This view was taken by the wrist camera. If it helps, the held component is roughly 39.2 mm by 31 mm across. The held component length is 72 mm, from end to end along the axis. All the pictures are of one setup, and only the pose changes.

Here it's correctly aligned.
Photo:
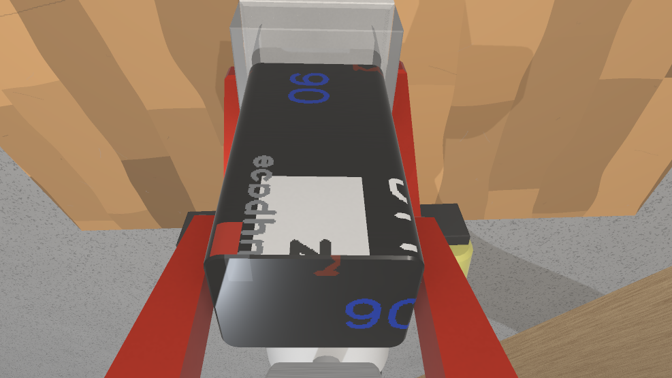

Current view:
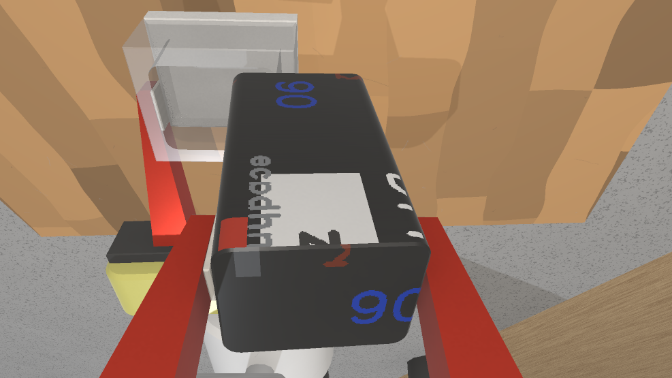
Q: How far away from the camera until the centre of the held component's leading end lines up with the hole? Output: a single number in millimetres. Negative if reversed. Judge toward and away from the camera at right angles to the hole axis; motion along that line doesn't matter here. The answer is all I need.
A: +9
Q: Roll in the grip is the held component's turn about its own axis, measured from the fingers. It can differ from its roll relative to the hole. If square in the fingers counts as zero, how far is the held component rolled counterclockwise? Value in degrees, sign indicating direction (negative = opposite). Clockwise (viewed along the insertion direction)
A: -2.0
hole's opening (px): (218, 111)

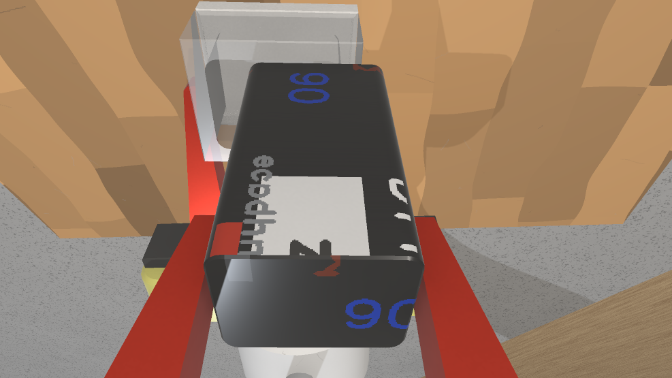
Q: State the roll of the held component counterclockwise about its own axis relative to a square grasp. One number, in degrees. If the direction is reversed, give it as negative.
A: 0.0
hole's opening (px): (275, 108)

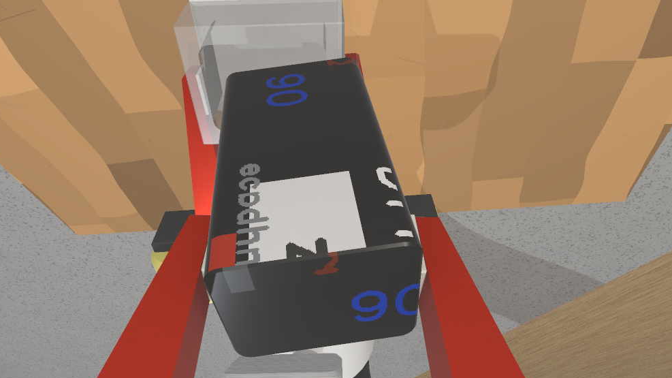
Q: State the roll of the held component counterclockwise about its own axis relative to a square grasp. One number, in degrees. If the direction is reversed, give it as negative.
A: +6.5
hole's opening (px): (266, 90)

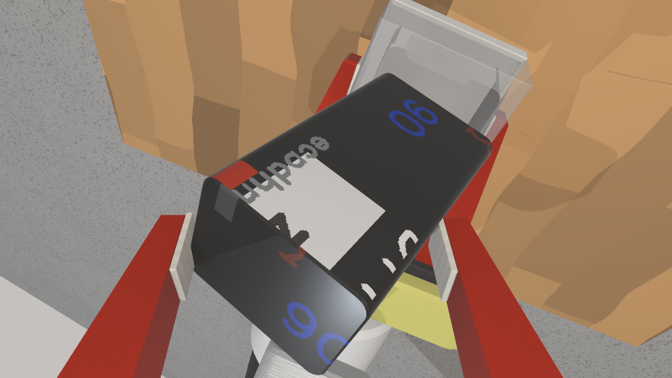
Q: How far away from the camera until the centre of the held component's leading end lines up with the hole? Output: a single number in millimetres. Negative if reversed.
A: -2
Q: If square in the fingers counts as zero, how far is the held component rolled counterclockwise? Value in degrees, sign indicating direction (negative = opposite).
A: -21.1
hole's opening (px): (424, 109)

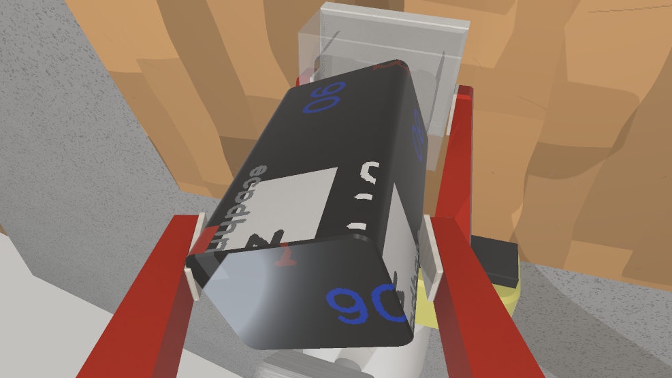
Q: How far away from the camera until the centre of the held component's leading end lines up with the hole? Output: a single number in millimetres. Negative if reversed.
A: +2
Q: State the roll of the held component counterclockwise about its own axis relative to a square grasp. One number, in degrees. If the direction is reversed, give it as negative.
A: +22.3
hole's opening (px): (370, 106)

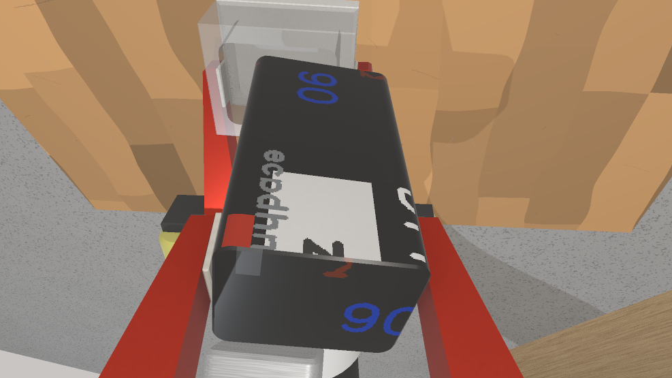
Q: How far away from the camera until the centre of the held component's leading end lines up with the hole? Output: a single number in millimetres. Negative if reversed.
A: +8
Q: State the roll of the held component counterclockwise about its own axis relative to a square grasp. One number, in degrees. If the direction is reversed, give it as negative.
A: -8.4
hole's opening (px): (278, 89)

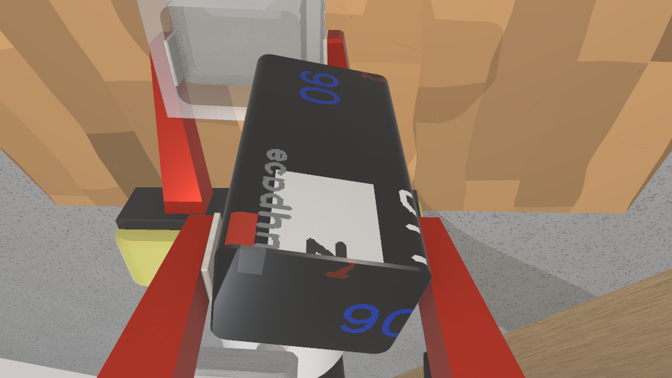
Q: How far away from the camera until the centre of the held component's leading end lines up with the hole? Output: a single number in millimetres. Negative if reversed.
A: -5
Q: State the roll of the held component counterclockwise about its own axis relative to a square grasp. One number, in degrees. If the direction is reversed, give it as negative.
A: -10.4
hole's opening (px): (235, 61)
